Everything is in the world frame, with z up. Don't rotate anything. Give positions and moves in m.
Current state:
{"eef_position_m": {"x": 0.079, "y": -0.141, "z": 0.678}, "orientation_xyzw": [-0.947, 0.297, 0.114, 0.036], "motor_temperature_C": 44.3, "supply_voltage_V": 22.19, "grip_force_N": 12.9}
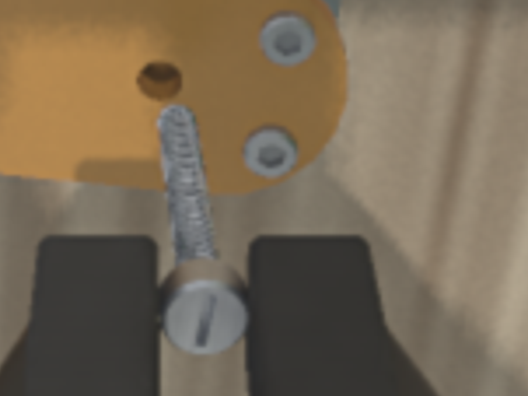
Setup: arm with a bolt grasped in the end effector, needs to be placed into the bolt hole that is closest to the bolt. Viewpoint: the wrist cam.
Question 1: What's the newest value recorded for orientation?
[-0.947, 0.297, 0.114, 0.036]
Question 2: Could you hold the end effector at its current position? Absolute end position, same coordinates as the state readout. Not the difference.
{"x": 0.079, "y": -0.141, "z": 0.678}
